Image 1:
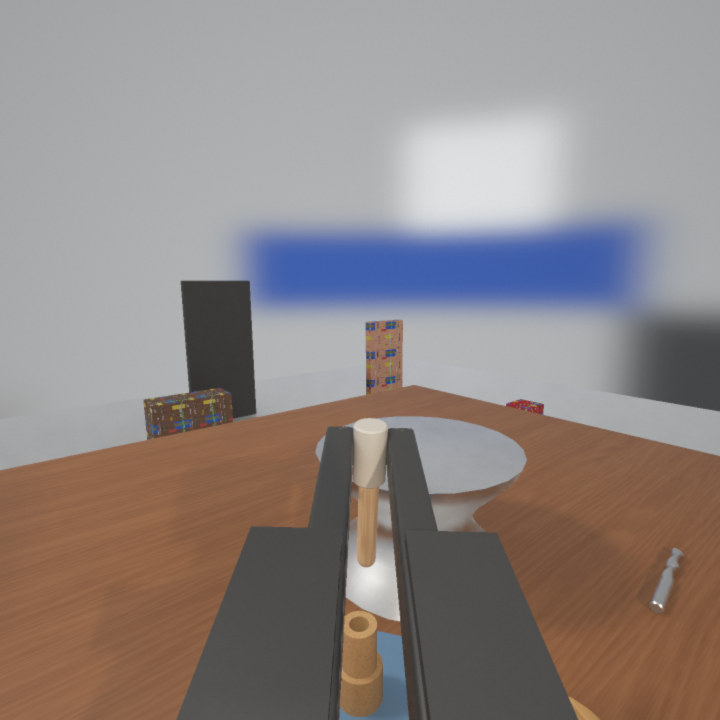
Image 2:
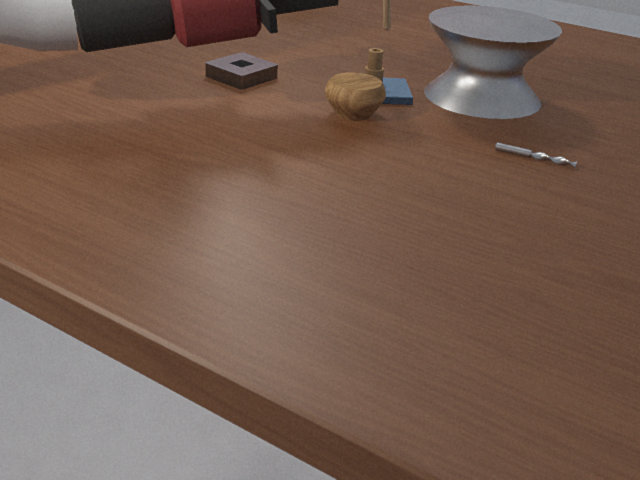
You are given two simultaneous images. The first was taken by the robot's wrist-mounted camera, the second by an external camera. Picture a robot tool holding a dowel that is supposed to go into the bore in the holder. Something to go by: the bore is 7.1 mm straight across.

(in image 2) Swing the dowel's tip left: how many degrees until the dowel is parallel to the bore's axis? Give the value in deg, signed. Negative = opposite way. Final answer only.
6

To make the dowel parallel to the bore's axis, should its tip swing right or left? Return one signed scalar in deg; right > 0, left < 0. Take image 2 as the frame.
-6

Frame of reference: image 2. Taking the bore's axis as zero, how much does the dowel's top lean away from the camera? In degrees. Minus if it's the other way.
-5
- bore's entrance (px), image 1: (359,624)
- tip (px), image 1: (366,564)
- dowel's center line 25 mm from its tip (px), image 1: (368,504)
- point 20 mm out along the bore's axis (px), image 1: (358,572)
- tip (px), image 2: (387,30)
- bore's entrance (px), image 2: (376,50)
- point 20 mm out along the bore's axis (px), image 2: (378,27)
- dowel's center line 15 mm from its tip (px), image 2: (387,13)
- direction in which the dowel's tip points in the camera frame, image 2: [0.05, 0.83, 0.56]
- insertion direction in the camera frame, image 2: [-0.06, 0.86, 0.50]
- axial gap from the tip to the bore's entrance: 18.0 mm
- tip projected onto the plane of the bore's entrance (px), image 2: (384,50)
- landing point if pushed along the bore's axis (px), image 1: (366,609)

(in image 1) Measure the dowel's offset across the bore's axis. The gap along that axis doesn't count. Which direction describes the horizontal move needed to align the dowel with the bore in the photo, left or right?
Left

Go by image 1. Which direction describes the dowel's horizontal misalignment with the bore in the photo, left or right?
Right
